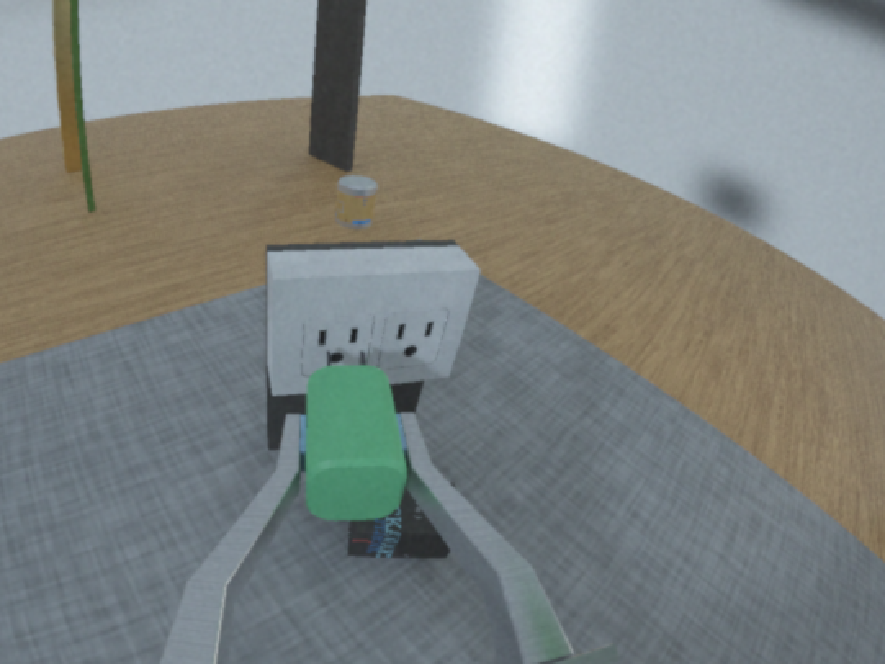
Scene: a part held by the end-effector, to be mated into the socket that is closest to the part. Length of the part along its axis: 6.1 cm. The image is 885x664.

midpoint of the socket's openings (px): (337, 346)
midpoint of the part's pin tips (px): (344, 367)
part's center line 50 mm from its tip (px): (353, 465)

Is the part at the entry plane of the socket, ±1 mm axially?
no
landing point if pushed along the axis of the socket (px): (339, 353)

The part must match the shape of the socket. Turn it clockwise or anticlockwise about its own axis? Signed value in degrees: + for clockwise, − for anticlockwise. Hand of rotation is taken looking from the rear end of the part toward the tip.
2.9

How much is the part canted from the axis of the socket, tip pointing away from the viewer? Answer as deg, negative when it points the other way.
7.7

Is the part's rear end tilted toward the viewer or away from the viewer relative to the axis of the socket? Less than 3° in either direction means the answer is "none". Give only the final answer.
toward

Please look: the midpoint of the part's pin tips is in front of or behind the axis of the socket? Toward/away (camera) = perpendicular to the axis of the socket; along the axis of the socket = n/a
behind

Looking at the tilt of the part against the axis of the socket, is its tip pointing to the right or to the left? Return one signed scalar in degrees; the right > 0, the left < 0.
8.4
